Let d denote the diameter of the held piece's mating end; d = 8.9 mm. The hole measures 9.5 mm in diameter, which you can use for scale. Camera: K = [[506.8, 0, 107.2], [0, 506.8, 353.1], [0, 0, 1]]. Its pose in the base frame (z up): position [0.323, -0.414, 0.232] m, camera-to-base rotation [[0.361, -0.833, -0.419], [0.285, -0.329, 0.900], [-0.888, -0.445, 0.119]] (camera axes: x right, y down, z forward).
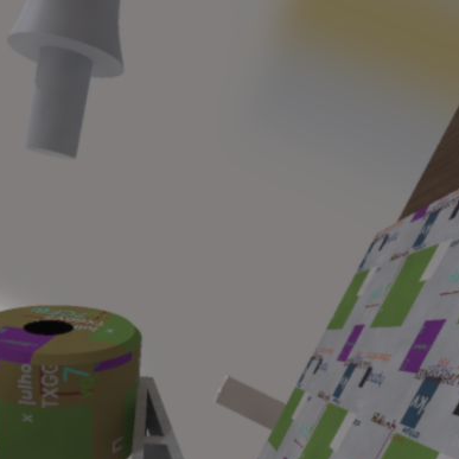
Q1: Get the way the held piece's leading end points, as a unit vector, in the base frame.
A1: [-0.97, -0.14, -0.21]
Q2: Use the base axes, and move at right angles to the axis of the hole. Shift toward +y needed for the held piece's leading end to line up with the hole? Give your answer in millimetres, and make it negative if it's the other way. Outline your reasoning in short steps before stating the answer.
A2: Move to the right ≈ -0.5 mm, along [0.32, 0.39, -0.87]
Move away from the viewer ≈ -1.8 mm, along [-0.13, 0.92, 0.36]
y: -0.5 × 0.39 + -1.8 × 0.92 = -1.9 mm
=> -1.9
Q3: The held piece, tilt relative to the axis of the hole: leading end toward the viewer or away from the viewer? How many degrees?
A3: Toward, 5°
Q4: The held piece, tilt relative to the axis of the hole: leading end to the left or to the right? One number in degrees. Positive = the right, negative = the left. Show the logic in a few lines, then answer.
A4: Leading end at (50, 153)
20 mm back along its center line: (72, 22)
If it were straight, that would be at (49, 15)
The difference has a component of 22.9 px to the right
At about 6.36 px/mm, that's 22.9 / 6.36 = 3.6 mm
Its back end leans asin(3.6 / 20) = 10° that way, so its leading end points to the left
=> -10
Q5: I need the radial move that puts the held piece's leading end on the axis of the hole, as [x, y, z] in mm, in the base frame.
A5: [0.1, -1.9, -0.3]
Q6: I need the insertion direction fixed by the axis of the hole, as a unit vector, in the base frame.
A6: [-0.94, 0.00, -0.34]
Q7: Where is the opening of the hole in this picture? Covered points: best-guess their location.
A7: (48, 327)
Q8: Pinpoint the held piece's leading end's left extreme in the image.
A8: (25, 147)
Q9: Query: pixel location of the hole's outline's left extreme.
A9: (23, 327)
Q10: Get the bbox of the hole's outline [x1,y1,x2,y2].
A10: [23, 319, 73, 335]
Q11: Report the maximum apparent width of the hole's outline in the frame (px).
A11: 51 px
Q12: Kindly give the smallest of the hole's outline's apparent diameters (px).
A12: 15 px
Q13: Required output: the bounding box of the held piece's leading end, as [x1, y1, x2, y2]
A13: [25, 147, 74, 159]
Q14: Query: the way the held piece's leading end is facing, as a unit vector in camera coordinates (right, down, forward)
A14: [-0.20, 0.95, 0.25]
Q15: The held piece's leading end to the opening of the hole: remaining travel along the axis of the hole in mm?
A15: 30.4 mm
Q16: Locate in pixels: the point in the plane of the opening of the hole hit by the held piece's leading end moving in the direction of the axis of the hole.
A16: (51, 324)
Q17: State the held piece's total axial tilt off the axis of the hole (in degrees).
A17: 11°
